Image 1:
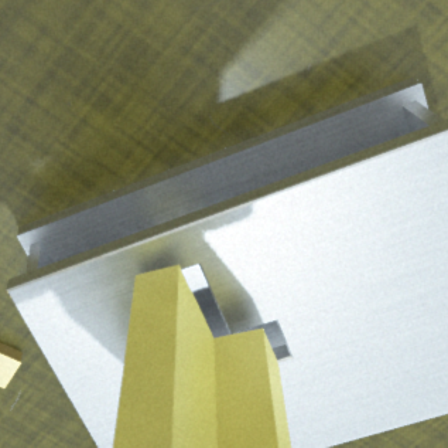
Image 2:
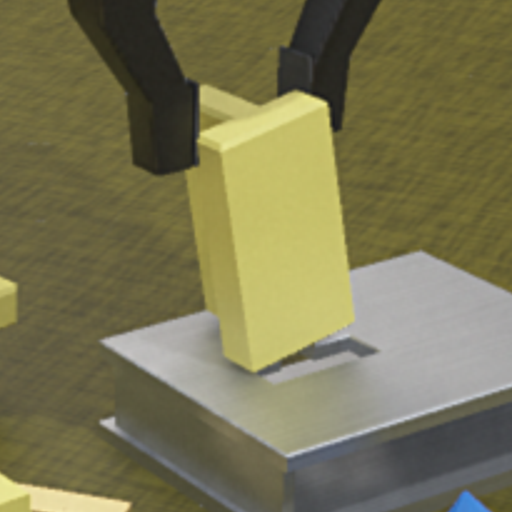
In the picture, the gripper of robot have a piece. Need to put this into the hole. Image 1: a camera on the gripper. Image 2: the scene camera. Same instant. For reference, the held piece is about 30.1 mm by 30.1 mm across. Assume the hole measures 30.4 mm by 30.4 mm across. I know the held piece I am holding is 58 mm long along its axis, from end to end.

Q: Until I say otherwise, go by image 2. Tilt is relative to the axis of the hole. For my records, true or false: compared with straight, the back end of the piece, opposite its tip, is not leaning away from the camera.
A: True
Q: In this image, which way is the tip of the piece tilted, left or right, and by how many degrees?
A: Right, 8 degrees
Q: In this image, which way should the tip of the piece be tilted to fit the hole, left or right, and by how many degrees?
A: Left, 8 degrees
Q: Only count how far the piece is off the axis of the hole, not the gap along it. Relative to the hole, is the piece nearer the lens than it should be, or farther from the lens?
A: Farther
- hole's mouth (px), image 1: (201, 327)
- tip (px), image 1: (184, 321)
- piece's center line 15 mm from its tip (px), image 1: (182, 378)
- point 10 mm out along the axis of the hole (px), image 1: (210, 361)
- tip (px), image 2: (263, 328)
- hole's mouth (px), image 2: (285, 343)
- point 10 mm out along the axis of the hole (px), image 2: (285, 303)
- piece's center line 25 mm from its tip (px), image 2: (249, 234)
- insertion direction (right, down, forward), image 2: [0.04, 0.95, 0.31]
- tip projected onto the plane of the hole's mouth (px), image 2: (262, 338)
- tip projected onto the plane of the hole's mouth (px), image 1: (182, 313)
